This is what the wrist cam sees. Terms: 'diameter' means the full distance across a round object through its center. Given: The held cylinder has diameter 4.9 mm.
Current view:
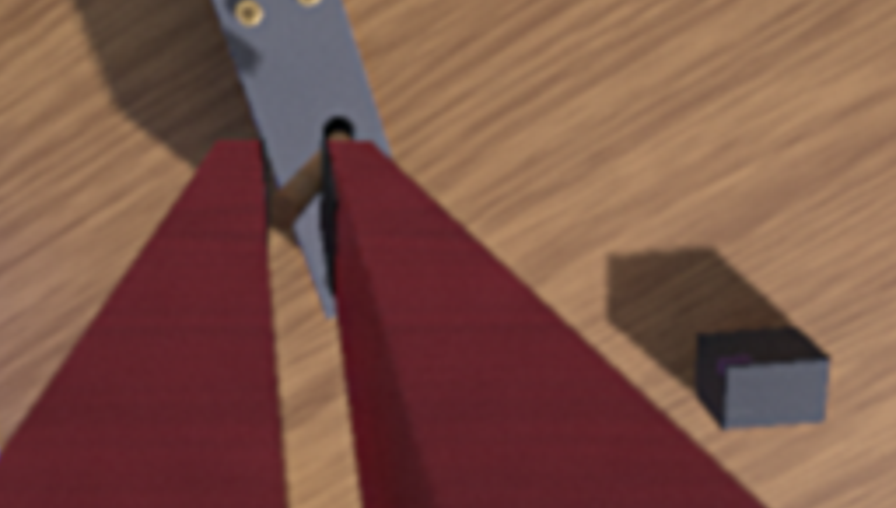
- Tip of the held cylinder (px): (339, 147)
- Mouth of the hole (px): (338, 132)
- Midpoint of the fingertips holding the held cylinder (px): (292, 183)
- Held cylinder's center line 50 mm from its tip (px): (281, 211)
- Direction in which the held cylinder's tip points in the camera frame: [0.25, -0.17, 0.95]
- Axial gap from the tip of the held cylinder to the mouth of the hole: 9 mm
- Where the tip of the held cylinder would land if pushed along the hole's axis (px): (334, 132)
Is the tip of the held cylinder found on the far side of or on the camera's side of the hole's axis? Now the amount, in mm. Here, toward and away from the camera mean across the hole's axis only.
0 mm
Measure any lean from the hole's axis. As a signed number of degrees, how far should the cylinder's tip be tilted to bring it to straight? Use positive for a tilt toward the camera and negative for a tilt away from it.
+11.6°
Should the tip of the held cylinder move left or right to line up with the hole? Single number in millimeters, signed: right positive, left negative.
1
